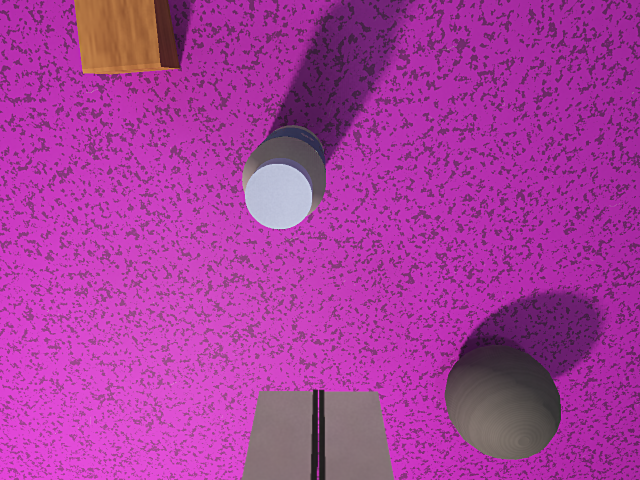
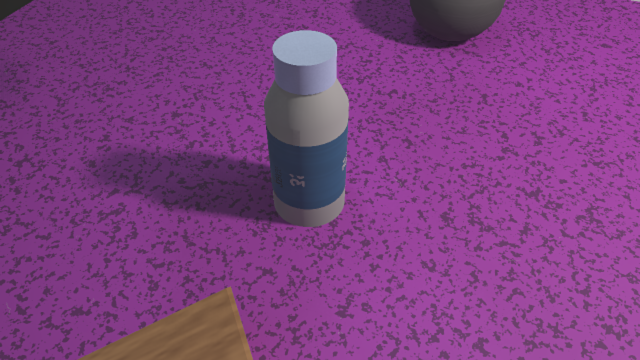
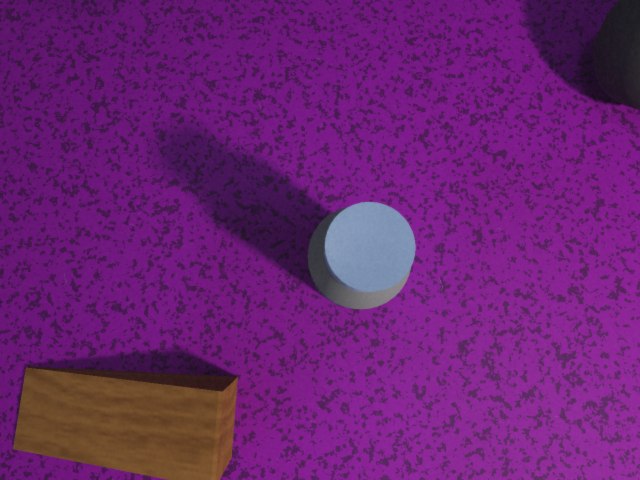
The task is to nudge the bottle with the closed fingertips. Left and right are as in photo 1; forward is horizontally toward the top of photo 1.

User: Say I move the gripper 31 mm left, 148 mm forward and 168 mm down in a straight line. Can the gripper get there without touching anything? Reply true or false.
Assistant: true
